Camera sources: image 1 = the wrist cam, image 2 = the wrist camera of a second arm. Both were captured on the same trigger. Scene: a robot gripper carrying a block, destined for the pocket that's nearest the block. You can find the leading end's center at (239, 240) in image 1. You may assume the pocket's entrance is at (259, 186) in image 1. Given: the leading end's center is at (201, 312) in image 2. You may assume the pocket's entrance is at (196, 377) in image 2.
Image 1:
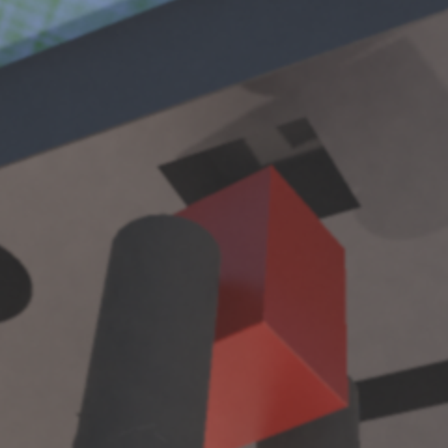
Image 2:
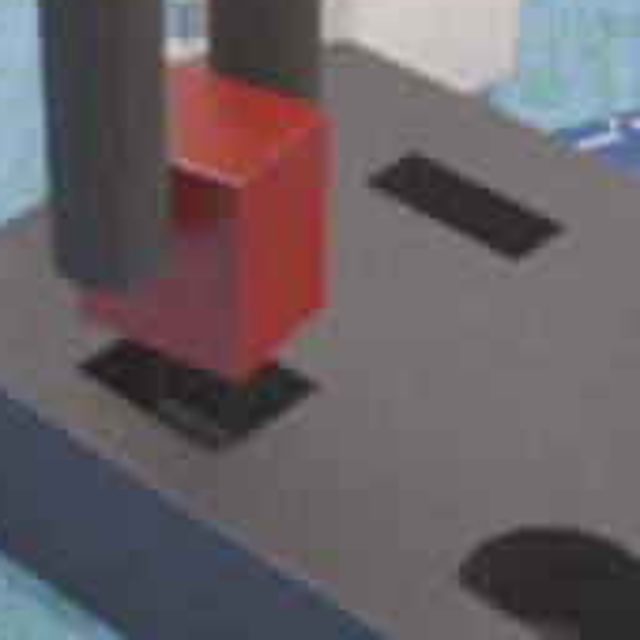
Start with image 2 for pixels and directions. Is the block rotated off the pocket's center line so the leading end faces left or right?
Right
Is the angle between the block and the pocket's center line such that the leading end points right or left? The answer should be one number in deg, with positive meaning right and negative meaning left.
3.1
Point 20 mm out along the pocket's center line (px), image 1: (248, 288)
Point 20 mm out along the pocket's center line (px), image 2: (203, 248)
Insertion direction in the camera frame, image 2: [0.00, 0.83, 0.56]
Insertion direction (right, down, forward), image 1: [0.09, -0.70, 0.71]
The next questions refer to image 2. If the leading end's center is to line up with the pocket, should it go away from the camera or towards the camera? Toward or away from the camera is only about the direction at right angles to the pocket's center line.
Away
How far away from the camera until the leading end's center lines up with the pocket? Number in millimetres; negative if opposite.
2.1
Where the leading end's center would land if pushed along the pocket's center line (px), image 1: (246, 183)
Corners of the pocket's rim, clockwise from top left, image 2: (73, 367), (177, 303), (322, 387), (217, 458)
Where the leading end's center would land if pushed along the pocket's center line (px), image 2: (197, 387)
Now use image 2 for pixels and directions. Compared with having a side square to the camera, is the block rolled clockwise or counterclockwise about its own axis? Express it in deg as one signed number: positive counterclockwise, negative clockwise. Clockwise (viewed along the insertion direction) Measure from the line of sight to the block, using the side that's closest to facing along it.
-34.9
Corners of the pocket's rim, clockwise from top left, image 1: (156, 166), (305, 116), (361, 207), (218, 249)
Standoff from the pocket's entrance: 11.8 mm
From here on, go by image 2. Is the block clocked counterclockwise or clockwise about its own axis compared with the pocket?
Counterclockwise
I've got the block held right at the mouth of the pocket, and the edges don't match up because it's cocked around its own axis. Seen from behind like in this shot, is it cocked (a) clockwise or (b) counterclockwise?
b
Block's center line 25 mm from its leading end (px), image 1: (229, 378)
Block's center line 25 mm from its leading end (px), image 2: (198, 139)
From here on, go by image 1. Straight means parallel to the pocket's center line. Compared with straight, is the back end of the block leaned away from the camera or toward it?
Toward the camera
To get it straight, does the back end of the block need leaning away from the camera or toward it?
Away from the camera
